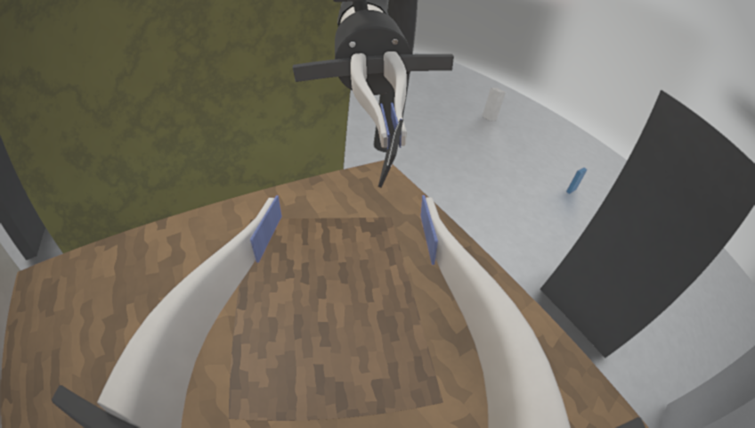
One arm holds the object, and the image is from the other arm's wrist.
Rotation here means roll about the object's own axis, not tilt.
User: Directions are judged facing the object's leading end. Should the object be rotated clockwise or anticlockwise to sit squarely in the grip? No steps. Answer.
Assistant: Anticlockwise

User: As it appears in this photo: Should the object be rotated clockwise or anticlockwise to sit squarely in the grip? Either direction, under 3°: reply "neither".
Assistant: Anticlockwise

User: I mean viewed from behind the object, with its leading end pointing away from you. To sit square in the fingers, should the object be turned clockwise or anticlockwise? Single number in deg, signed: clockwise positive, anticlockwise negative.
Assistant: 18.2

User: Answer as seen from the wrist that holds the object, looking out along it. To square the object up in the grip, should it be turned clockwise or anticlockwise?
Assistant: Clockwise
